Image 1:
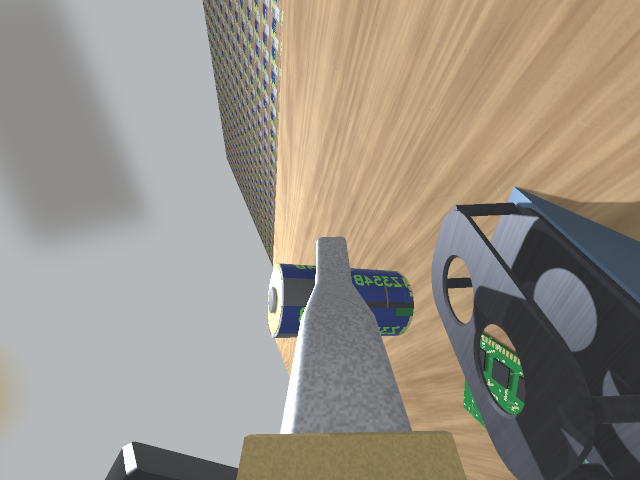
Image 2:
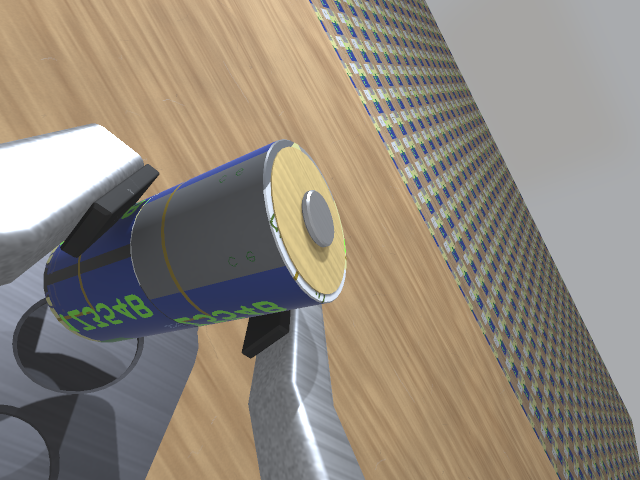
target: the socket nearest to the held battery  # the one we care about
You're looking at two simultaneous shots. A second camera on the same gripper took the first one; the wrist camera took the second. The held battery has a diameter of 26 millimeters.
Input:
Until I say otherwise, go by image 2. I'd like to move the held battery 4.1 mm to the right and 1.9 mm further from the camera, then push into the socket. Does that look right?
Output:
No. Swing the held battery's rear end 18.5° to the left and 11.1° further from the camera, pivoting on its tip. Then make that move, and slide it straight in.
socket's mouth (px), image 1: (456, 289)
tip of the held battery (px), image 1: (394, 302)
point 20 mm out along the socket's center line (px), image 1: (406, 292)
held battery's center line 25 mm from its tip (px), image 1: (338, 301)
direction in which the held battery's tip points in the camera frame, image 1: [0.94, 0.09, 0.33]
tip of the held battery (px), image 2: (115, 281)
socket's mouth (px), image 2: (87, 336)
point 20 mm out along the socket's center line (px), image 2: (126, 297)
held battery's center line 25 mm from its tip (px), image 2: (198, 255)
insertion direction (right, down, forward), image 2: [-0.73, 0.58, 0.36]
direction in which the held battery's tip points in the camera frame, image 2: [-0.89, 0.24, 0.39]
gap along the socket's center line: 24.8 mm
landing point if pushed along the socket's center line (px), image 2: (66, 333)
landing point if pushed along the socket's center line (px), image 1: (455, 300)
